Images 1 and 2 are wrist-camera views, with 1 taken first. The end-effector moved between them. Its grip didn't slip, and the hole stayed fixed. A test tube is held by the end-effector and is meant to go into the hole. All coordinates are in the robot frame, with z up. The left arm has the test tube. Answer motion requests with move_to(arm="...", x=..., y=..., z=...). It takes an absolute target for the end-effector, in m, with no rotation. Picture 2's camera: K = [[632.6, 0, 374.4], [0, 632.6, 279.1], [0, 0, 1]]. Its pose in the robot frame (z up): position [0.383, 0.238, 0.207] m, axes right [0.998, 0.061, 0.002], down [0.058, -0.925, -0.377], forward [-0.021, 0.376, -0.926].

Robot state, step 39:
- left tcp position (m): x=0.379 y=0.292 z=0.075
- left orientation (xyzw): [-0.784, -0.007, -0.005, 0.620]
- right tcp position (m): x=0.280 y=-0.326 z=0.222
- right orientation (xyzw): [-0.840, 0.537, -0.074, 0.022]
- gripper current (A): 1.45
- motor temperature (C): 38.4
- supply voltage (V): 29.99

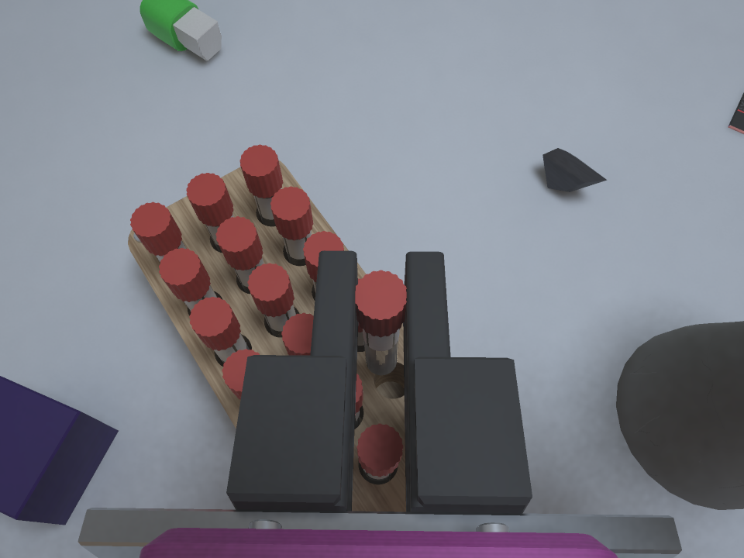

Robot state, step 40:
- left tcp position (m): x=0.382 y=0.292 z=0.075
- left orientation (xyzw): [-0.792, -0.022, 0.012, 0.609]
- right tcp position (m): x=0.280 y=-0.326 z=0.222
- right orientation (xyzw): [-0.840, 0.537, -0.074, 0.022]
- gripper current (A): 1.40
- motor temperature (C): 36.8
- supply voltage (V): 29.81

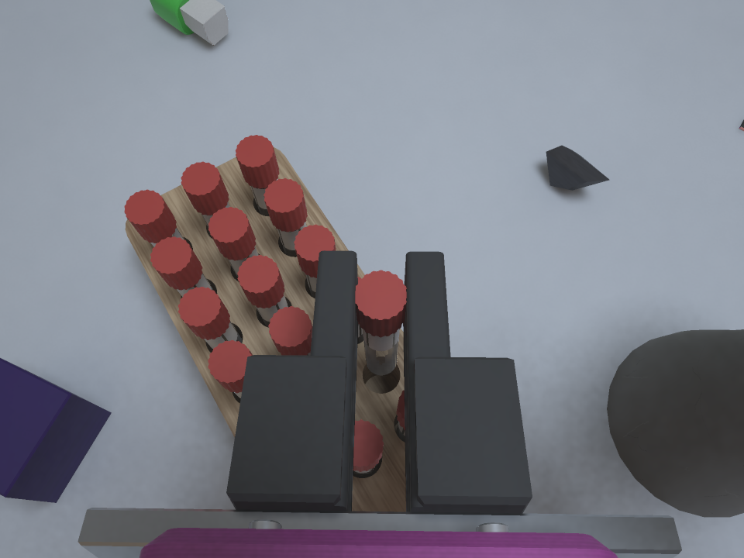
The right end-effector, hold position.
move_to(arm="right", x=0.280, y=-0.326, z=0.222)
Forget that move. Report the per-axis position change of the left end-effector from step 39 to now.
x=0.003 y=0.000 z=0.000
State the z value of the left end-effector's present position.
0.075
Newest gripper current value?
1.40 A
